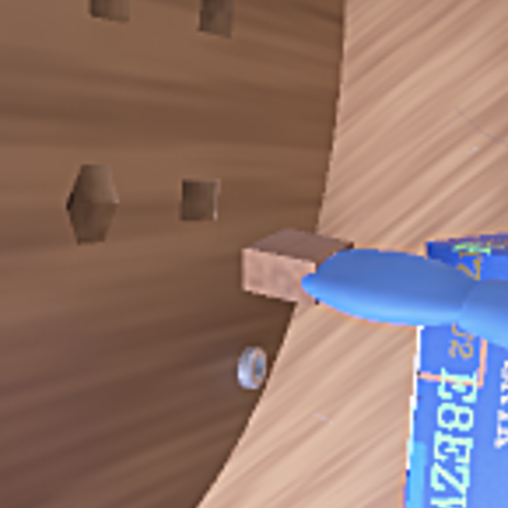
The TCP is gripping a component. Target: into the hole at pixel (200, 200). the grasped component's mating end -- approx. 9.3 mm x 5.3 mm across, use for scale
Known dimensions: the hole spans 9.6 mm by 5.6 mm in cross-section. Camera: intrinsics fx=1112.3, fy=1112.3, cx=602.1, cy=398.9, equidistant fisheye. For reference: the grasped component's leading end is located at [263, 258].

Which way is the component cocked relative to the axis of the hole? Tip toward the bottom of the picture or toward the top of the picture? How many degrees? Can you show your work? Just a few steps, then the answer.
Tip at [263, 258]
30 mm back along its center line: [487, 306]
If it were straight, that would be at [497, 284]
The difference has a component of 22.3 px toward the bottom of the picture
At about 8.81 px/mm, that's 22.3 / 8.81 = 2.5 mm
Its back end leans asin(2.5 / 30) = 5° that way, so its tip points toward the top of the picture
So: Up, 5 degrees
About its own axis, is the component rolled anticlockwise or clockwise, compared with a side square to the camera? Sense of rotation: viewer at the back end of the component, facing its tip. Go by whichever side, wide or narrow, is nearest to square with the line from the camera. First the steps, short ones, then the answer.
Across its tip, its midline runs from [263, 277] to [264, 238]
Square to the camera, that would run from [259, 278] to [268, 238]
So it's rolled about 22° anticlockwise
So: Anticlockwise
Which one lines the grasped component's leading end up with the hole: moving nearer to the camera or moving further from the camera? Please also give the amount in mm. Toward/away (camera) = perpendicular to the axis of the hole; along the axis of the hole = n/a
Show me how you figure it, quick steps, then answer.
Tip at [263, 258], hole at [200, 200]
Gap along the axis ≈ 18.2 mm
Pushed straight in, it lands at [142, 245]
Its miss has a component of 52.6 px nearer to the camera
Scale that way ≈ 3.87 px/mm
Offset = 52.6 / 3.87 = 13.6 mm
So: Further, 13.6 mm
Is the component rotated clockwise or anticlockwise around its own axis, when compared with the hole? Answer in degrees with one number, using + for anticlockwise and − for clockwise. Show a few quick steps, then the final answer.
Across its tip, its midline runs from [263, 277] to [264, 238]
Matched to the hole, that would run from [261, 278] to [266, 237]
So it's rolled about 13° anticlockwise
So: +13
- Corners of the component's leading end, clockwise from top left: [243, 248], [283, 229], [282, 267], [243, 288]
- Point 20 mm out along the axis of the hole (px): [327, 211]
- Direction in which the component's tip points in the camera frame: [-0.95, -0.23, 0.22]
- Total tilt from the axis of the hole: 6 degrees
